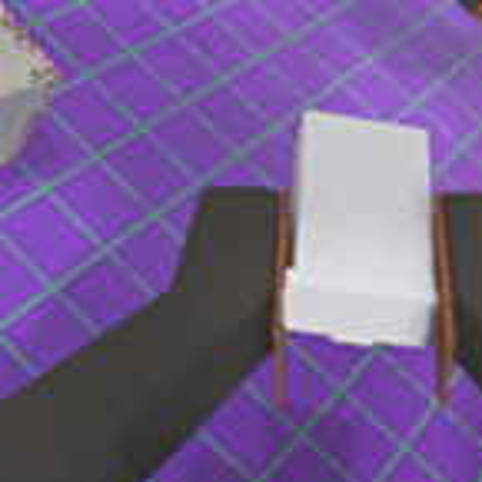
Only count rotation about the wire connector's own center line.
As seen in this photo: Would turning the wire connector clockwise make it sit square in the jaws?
no

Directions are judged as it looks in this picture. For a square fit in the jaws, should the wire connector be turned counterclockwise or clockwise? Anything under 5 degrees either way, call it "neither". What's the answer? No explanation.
counterclockwise

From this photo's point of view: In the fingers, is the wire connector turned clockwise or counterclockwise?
clockwise

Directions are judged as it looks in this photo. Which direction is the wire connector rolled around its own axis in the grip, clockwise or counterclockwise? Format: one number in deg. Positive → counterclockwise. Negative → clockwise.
-9.6
